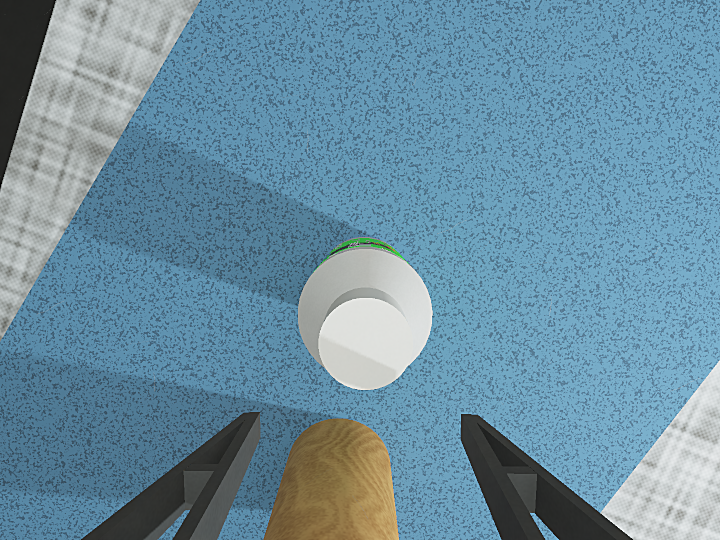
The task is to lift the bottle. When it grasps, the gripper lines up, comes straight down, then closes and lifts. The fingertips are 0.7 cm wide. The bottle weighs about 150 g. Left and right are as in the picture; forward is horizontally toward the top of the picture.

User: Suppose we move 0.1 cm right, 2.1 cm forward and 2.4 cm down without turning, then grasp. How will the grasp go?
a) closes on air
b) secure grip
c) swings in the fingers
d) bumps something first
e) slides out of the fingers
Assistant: b

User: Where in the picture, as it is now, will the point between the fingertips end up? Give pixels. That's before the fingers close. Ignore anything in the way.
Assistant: (364, 329)

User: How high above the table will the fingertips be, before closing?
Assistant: 11.7 cm
